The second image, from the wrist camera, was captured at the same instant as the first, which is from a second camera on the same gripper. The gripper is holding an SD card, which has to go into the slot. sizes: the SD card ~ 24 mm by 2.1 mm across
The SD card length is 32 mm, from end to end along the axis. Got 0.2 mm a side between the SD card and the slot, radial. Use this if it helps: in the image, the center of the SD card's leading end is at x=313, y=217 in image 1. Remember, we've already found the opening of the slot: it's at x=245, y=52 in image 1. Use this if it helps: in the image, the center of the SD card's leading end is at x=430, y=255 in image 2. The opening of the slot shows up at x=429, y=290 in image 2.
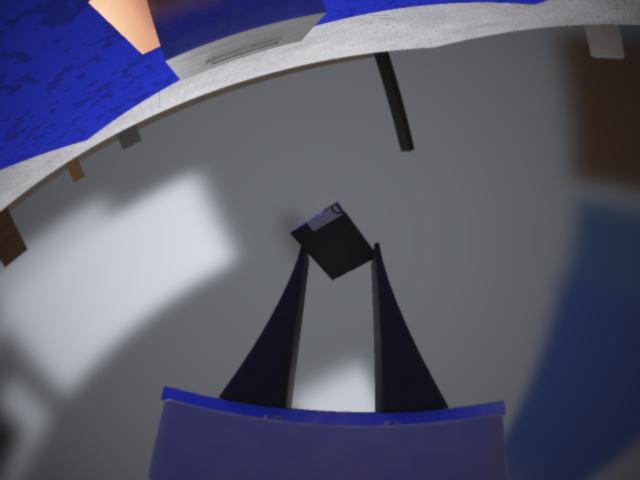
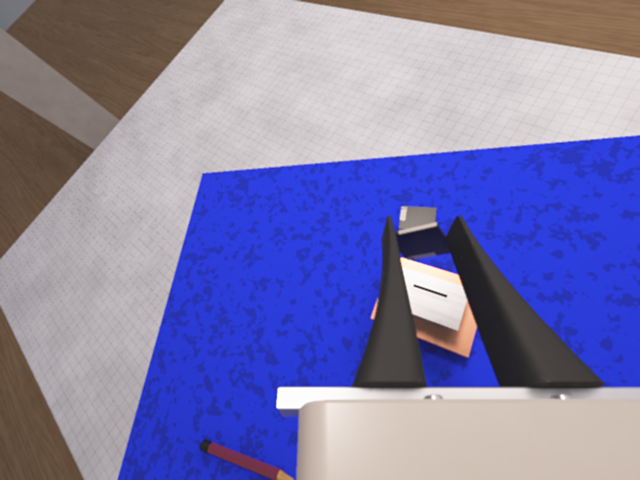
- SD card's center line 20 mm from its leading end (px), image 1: x=340, y=250
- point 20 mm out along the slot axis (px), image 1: x=263, y=102
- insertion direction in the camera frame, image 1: [-0.30, -0.85, -0.43]
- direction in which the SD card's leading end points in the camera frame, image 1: [-0.58, -0.69, -0.44]
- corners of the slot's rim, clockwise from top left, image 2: x=413, y=283, x=448, y=294, x=446, y=298, x=412, y=286
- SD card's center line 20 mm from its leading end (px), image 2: x=418, y=240
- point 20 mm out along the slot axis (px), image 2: x=431, y=285
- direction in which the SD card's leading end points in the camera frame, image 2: [0.57, 0.39, 0.72]
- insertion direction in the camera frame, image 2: [0.30, 0.34, 0.89]
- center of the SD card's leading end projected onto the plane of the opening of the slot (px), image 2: x=426, y=282
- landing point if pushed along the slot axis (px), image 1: x=254, y=52

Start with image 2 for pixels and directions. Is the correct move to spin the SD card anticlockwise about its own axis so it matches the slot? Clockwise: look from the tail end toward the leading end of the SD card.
no

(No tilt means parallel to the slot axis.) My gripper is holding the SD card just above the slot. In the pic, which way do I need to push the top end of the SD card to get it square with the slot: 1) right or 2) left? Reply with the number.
1

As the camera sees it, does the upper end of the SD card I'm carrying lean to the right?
No

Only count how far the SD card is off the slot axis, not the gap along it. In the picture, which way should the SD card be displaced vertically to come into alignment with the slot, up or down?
Down

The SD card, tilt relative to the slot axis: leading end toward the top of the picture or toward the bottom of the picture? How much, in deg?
6° down

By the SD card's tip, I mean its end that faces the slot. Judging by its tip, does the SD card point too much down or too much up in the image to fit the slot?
down

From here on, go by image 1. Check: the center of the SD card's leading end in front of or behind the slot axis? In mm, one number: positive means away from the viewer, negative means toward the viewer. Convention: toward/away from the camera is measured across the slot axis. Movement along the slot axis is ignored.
5.6

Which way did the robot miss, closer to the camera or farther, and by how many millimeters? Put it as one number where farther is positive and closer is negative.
+5.6 mm

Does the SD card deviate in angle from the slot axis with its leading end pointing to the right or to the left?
left

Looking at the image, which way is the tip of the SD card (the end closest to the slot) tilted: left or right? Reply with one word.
left
